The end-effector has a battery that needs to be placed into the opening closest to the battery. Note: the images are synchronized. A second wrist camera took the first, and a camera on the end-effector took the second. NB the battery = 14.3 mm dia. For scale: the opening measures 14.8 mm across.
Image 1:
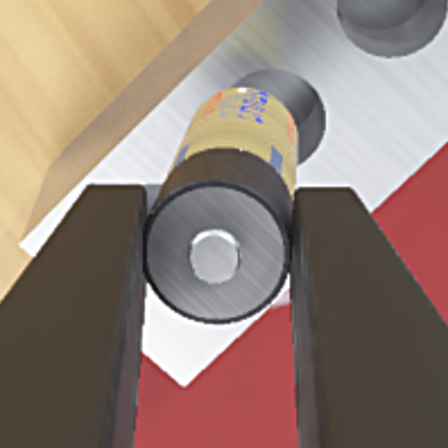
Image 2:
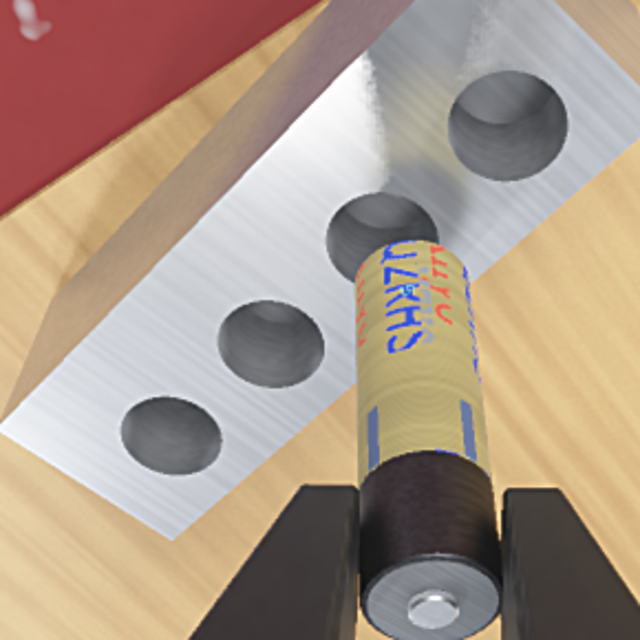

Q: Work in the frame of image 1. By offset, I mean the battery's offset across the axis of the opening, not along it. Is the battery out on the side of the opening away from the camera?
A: No
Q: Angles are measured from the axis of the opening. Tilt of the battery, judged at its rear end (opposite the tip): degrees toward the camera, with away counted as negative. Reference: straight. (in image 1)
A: 6°
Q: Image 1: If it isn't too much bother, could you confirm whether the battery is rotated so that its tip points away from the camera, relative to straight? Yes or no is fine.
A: Yes
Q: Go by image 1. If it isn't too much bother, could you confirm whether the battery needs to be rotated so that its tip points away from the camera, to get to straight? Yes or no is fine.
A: No
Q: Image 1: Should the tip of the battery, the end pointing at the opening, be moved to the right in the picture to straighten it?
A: No
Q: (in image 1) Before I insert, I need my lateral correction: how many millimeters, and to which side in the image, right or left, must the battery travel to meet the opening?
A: 4.0 mm, right
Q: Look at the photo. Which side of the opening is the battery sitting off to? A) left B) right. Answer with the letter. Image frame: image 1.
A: A
